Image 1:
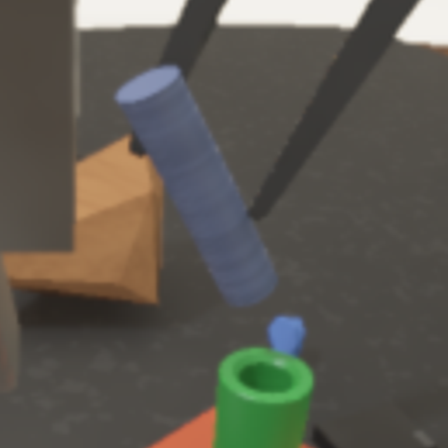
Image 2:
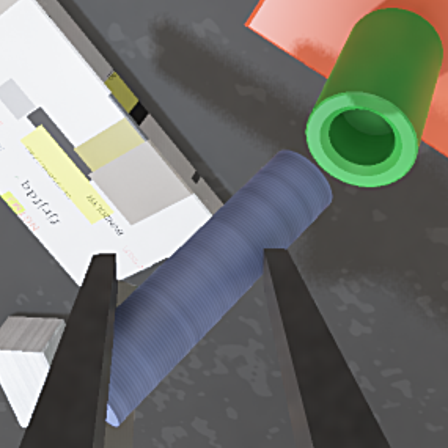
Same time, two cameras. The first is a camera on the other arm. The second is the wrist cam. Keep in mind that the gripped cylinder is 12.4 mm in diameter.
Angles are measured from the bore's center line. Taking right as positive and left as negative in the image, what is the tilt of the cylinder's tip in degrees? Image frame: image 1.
25°

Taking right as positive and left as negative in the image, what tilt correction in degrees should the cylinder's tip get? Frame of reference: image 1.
-25°

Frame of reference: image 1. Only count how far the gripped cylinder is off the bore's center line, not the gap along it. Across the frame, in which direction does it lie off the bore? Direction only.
left

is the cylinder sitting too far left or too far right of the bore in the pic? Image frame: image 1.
too far left

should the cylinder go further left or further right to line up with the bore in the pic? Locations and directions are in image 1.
further right

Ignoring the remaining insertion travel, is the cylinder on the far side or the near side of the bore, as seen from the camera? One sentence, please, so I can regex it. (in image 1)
It is on the far side.

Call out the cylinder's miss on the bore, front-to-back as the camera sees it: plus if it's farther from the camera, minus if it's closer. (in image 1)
+3.8 mm

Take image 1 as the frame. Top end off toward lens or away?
toward

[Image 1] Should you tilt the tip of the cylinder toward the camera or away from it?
toward
